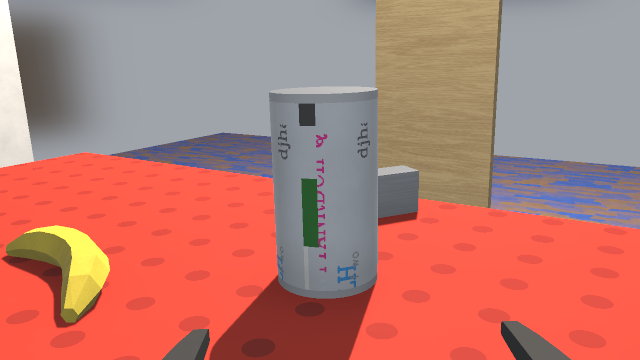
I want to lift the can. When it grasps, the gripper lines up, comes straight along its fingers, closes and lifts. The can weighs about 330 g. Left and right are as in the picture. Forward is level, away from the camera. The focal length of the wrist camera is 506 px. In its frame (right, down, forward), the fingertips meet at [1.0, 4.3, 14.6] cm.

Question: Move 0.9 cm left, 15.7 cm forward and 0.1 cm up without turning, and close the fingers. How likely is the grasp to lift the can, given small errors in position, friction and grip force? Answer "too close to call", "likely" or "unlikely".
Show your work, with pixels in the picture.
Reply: Open fingertips: [250, 189] and [393, 186]
Their height above the table: 6.7 cm
Way in: clear.
The fingers overlap it by 1.0 cm from their tips.
They meet a corner or a slope.
That's too steep for friction to hold.
Answer: unlikely
